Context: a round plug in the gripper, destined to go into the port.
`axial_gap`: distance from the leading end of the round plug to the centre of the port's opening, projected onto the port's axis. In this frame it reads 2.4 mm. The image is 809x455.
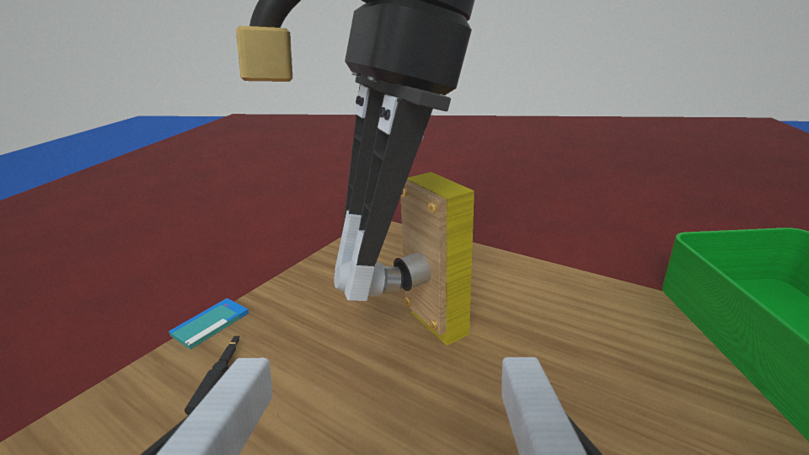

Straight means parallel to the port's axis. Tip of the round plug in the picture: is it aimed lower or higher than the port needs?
lower
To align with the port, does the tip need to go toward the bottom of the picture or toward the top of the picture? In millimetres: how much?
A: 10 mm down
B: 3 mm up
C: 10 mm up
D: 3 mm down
B
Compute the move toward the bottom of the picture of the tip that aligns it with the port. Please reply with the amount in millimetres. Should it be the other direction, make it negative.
-3
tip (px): (399,280)
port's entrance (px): (402,274)
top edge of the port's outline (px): (397,261)
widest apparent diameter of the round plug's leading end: 19 px
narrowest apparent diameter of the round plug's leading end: 7 px
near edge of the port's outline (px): (408,272)
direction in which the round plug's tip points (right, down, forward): [0.92, 0.10, 0.39]
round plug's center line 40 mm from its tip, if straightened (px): (342,302)
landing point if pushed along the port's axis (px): (402,279)
